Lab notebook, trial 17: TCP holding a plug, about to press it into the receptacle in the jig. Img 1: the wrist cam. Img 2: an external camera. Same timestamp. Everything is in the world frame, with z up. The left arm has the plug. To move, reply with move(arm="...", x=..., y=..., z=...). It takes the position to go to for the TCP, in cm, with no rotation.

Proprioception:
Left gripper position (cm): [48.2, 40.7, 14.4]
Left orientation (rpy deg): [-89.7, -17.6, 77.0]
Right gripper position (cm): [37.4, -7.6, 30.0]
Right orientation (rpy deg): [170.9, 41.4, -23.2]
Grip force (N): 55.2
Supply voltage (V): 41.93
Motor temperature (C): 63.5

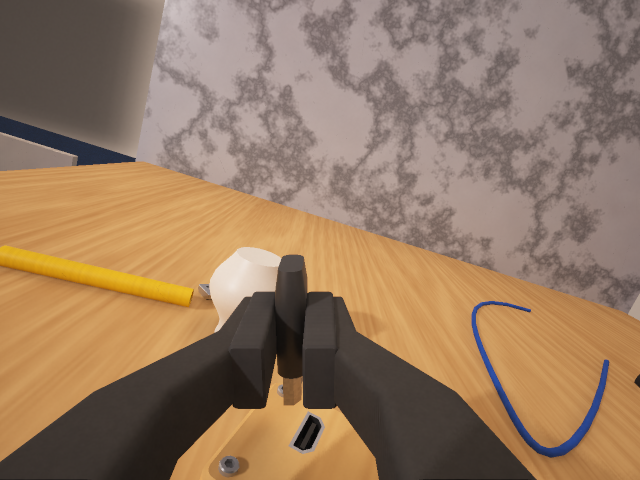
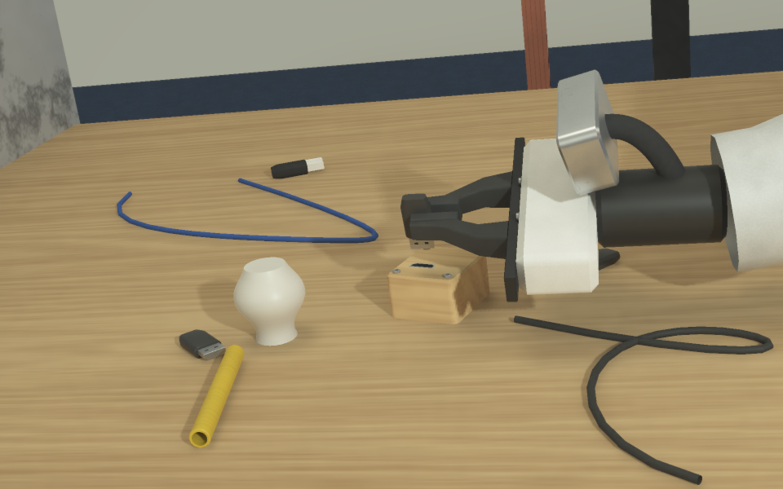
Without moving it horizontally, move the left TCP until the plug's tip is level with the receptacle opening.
move(arm="left", x=48.2, y=40.7, z=12.8)

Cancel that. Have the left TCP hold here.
move(arm="left", x=48.2, y=40.7, z=14.4)
